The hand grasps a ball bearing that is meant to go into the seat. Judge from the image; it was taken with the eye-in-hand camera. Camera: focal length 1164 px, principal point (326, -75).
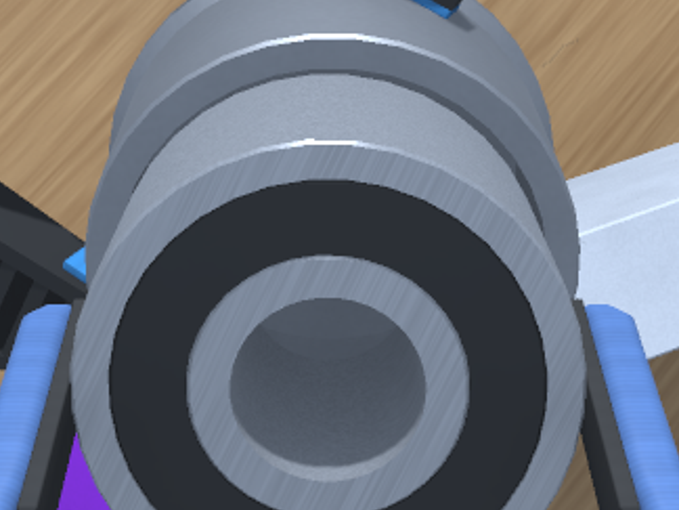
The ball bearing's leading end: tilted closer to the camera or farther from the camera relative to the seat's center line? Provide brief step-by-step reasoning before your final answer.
If it were straight, the ball bearing would be seen about 32° from end-on
It's seen about 25° from end-on
Its back end leans 32 - 25 = 7° closer to the camera, so its leading end points farther from the camera
So: farther
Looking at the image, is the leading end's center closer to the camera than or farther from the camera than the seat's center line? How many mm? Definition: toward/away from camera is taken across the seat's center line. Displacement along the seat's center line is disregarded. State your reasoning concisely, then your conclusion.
Leading end at (328, 283), seat at (332, 268)
Gap along the axis ≈ 2.7 mm
Pushed straight in, it lands at (328, 268)
Its miss has a component of 0.1 px closer to the camera
Scale that way ≈ 8.79 px/mm
Offset = 0.1 / 8.79 = 0.0 mm
So: 0.0 mm
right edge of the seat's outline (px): (546, 267)
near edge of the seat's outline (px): (331, 68)
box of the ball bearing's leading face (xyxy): [114, 74, 543, 481]
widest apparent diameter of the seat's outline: 428 px
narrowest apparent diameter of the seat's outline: 380 px
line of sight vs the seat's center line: 31 deg
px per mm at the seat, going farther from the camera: 8.8
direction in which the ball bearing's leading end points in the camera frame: [0.01, -0.14, 0.99]
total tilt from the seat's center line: 7 deg
